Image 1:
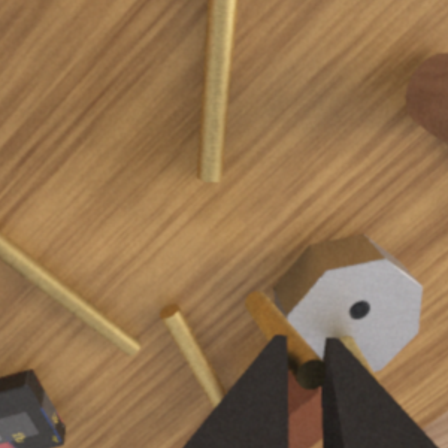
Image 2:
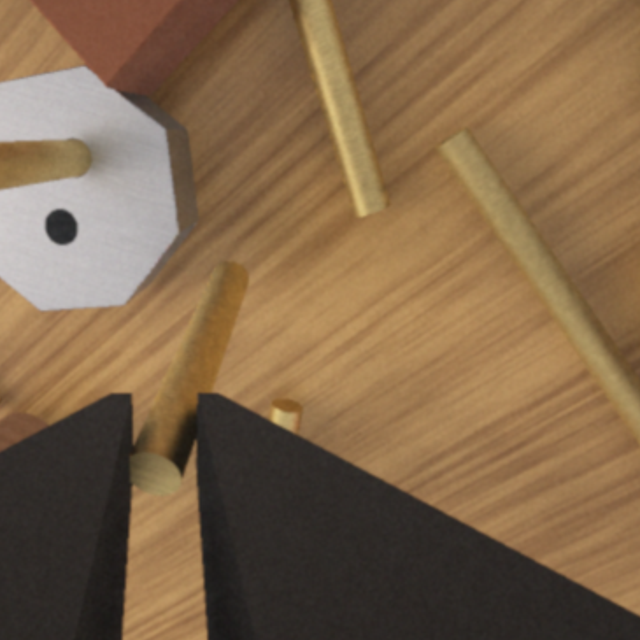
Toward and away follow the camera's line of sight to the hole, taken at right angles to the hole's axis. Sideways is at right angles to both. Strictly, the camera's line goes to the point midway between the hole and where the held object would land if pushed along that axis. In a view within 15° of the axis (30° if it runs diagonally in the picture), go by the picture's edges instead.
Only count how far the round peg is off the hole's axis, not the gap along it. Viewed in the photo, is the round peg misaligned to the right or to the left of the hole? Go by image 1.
Left

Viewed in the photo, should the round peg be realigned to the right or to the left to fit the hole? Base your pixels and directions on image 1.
Right

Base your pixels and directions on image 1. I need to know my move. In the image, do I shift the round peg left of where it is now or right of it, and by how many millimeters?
Right of it, 33 mm

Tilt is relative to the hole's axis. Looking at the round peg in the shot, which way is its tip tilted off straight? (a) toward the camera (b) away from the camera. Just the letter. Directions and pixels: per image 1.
b

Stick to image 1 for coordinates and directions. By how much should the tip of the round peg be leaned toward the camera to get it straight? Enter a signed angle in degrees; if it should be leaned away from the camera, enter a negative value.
12.8°

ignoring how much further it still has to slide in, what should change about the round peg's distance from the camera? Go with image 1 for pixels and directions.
make it farther

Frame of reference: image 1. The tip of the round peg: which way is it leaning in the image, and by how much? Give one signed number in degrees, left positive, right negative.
7.9°
